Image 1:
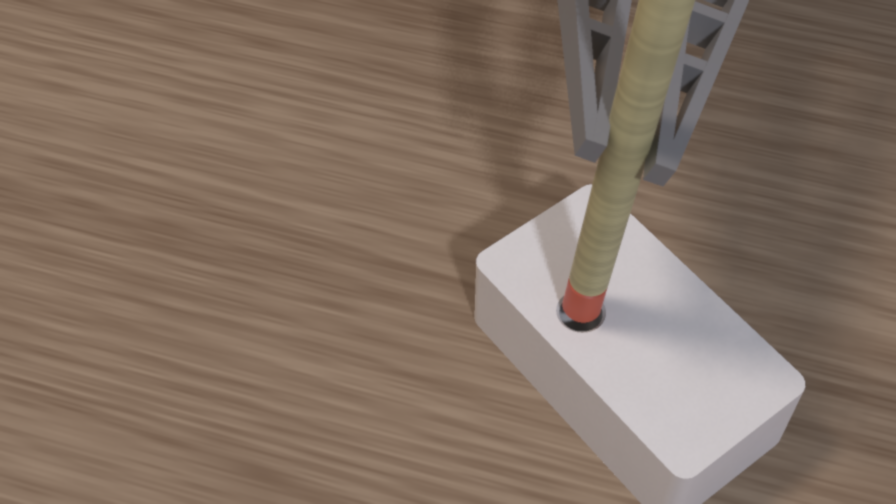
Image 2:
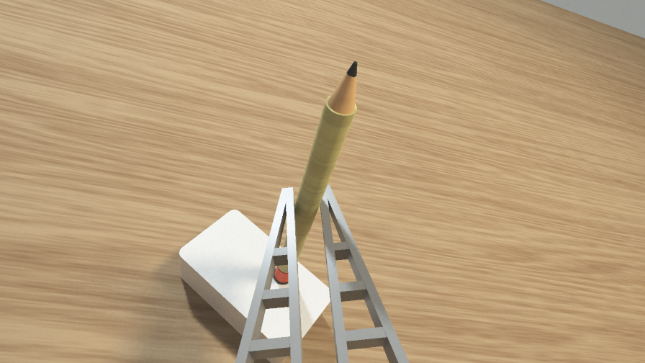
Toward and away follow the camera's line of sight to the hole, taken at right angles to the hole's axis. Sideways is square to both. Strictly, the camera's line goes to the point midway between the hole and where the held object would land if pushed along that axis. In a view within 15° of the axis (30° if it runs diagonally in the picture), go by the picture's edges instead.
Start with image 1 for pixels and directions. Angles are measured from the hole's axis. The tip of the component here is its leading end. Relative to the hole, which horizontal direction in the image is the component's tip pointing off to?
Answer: Left
